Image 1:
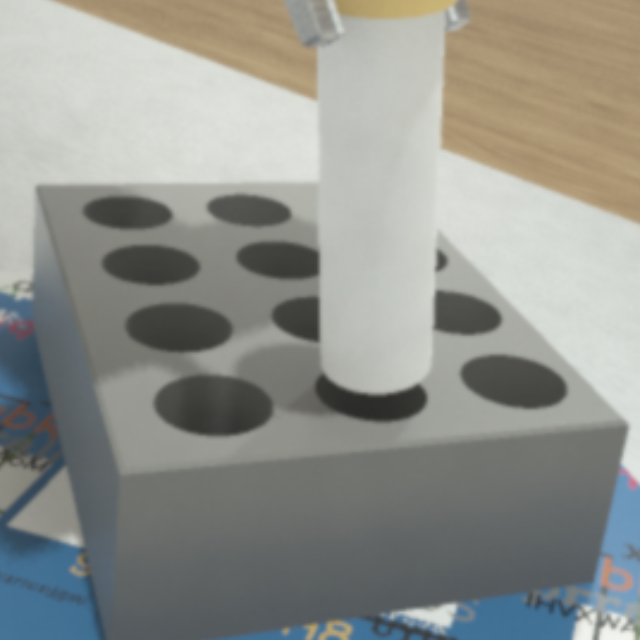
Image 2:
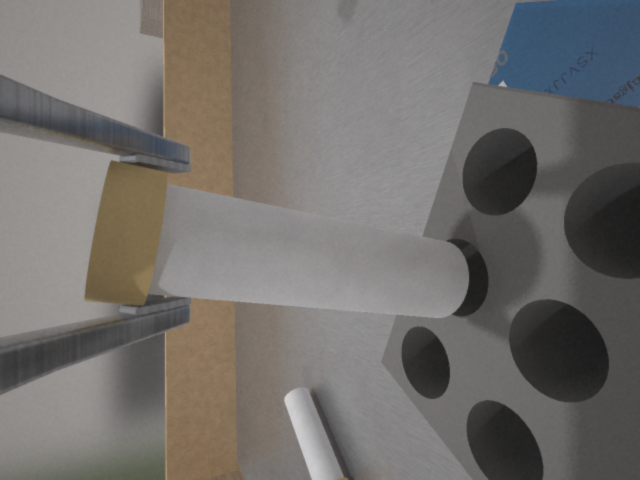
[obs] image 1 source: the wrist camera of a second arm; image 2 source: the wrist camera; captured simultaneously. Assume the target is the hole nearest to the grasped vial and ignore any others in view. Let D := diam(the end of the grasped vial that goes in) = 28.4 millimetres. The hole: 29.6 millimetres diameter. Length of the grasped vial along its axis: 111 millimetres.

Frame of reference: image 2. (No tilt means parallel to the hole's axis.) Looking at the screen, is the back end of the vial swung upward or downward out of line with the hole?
upward
